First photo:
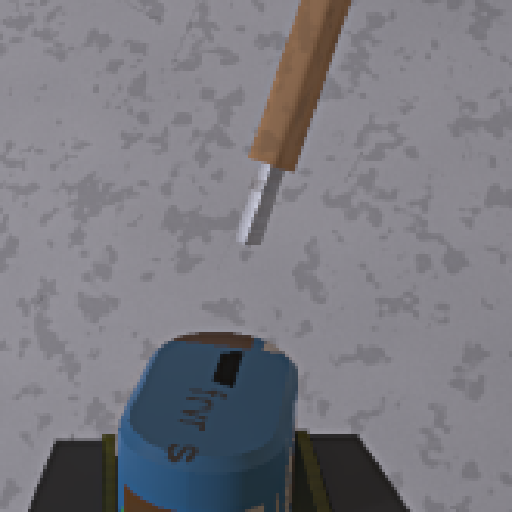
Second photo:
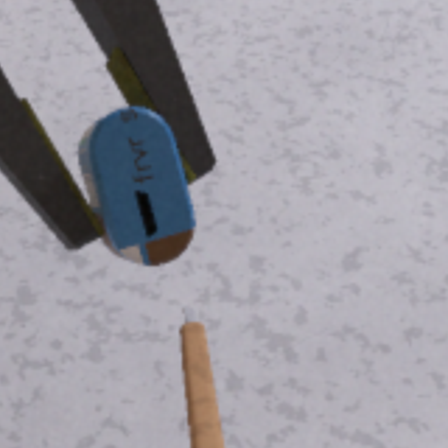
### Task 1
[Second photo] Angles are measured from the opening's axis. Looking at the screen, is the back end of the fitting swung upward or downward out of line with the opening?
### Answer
downward

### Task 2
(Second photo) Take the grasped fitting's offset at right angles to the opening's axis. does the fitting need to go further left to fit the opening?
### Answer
yes

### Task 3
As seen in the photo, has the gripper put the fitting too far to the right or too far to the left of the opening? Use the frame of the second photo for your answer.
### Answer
It has put it too far to the right.

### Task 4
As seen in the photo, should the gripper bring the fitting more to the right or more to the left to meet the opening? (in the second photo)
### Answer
It should bring it more to the left.

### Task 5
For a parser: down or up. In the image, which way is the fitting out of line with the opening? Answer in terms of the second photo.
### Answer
down

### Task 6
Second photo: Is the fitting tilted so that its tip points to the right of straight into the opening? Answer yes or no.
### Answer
yes

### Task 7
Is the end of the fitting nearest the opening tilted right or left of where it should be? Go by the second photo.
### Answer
right

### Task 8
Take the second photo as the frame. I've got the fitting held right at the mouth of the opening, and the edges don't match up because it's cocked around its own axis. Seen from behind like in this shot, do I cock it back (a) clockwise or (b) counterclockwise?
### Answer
b
